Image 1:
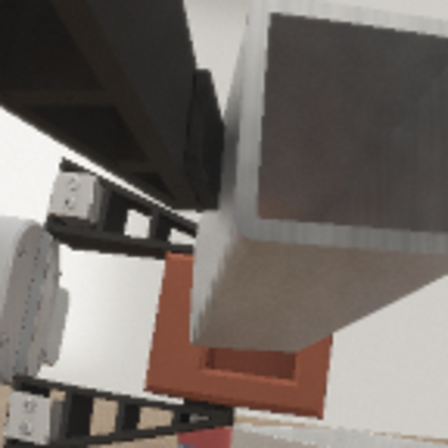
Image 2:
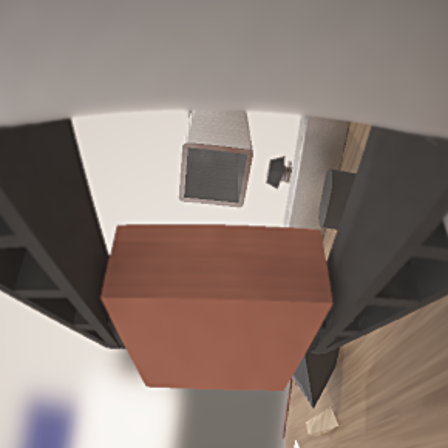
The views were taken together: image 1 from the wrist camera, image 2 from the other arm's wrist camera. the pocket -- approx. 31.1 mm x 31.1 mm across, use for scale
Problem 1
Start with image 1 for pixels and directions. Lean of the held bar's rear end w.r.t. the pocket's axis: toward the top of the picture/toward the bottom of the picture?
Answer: down

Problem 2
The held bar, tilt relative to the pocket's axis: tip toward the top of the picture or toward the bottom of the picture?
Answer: up

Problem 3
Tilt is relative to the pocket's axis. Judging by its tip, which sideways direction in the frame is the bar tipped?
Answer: Left

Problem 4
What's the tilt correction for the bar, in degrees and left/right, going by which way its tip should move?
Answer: 13° right

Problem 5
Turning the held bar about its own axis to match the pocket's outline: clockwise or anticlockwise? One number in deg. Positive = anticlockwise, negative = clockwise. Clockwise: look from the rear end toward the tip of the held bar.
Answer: -6

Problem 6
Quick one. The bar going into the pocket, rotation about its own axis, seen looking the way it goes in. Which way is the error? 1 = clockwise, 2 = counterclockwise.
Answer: 2

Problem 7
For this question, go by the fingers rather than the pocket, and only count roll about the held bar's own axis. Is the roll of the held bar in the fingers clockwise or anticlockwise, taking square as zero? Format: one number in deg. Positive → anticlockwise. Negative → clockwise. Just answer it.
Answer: 0

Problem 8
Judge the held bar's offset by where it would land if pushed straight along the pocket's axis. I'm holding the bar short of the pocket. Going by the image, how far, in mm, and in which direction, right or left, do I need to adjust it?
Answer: 5.5 mm, left
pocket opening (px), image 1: x=254, y=329
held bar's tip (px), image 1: x=248, y=292
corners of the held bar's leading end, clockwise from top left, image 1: x=196, y=232, x=306, y=241, x=302, y=352, x=188, y=345
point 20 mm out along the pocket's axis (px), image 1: x=247, y=320
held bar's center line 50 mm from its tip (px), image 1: x=277, y=252
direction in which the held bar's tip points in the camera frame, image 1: [-0.23, 0.30, 0.93]
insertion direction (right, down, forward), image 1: [0.00, 0.33, 0.94]
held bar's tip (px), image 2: x=214, y=176
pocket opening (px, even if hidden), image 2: x=212, y=294
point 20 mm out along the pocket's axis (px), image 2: x=213, y=246
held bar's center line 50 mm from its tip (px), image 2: x=216, y=136
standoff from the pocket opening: 65.1 mm
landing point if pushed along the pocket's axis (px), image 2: x=209, y=303
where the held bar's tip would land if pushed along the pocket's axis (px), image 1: x=270, y=329
